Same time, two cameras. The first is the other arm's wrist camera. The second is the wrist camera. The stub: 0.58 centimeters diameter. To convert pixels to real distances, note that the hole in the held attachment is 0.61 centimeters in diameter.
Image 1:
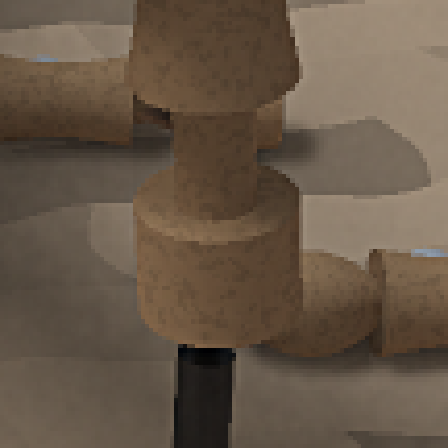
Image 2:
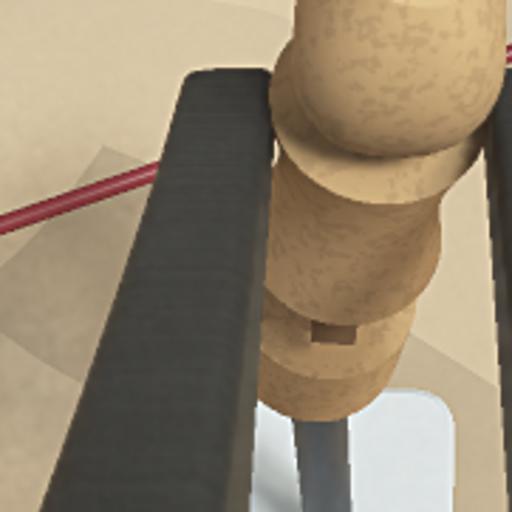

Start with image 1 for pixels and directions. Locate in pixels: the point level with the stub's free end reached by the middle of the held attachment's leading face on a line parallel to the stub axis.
(217, 345)
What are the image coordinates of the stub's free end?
(207, 341)
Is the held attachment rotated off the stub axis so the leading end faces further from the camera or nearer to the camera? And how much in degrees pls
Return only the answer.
6° further
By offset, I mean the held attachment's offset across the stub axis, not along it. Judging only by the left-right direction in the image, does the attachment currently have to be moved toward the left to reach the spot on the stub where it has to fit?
Yes
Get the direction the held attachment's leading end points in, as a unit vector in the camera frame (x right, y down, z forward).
[0.12, 0.86, 0.49]
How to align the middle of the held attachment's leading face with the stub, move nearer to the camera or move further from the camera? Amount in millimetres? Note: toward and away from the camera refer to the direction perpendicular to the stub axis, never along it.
0.6 mm further
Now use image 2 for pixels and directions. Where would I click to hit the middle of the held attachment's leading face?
(314, 341)
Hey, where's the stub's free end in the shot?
(316, 369)
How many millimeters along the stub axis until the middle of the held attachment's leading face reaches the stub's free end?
4.4 mm
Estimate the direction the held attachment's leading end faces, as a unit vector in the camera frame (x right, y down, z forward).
[-0.12, 0.47, 0.88]
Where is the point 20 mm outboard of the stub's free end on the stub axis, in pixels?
(310, 290)
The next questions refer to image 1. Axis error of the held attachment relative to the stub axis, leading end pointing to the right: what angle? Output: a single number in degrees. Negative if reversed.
+5
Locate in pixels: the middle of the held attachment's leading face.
(220, 306)
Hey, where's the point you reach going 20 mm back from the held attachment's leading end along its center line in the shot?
(214, 132)
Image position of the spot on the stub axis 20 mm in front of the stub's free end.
(218, 161)
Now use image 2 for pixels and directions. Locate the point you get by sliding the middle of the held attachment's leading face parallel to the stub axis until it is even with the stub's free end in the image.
(315, 357)
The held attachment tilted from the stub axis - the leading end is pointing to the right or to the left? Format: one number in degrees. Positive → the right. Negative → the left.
-7
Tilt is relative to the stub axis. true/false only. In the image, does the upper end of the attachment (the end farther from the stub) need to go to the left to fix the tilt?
true
